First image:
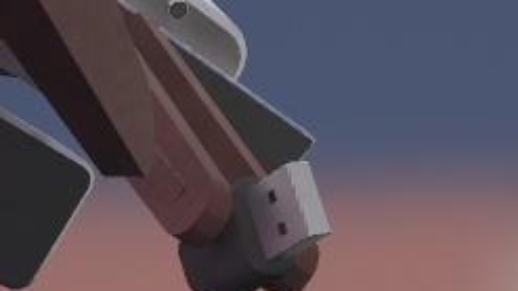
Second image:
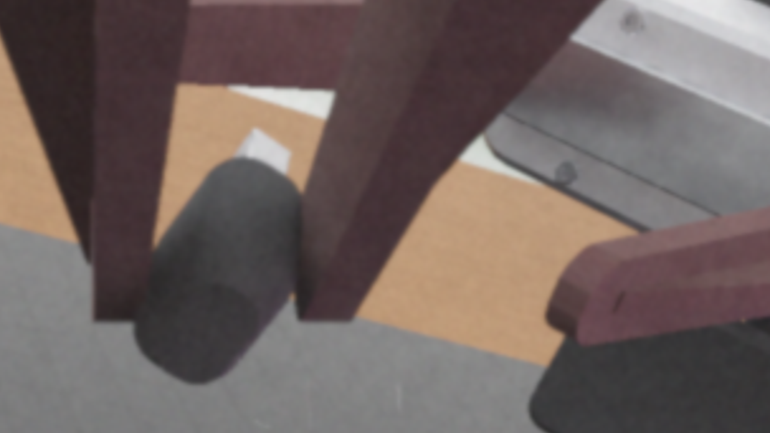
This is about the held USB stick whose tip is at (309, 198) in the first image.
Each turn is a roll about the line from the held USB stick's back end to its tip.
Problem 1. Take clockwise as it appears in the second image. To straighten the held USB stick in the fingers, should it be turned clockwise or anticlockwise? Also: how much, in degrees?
anticlockwise, 32°
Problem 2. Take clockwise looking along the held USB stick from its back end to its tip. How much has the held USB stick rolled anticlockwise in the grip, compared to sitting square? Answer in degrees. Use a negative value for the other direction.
-32
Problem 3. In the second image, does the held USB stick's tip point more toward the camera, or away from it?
away
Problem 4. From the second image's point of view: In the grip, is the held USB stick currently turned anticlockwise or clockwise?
clockwise
